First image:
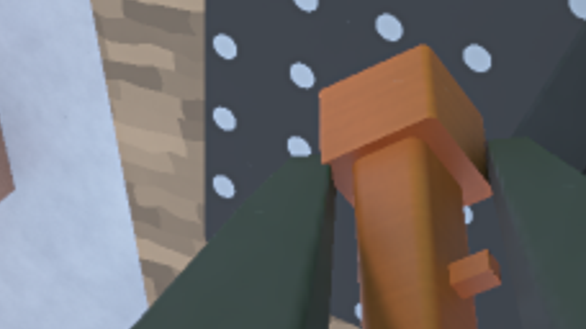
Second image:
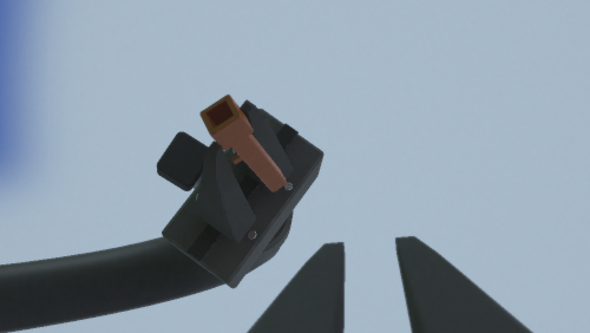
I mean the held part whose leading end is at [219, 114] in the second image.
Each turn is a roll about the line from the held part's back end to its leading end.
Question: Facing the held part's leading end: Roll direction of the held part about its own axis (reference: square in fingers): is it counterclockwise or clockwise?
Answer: Clockwise
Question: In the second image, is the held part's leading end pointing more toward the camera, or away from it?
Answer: Toward
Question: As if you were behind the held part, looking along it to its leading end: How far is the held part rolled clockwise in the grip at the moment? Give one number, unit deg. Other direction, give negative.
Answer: -26
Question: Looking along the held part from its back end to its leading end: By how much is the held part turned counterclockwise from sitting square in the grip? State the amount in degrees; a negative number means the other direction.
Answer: 26
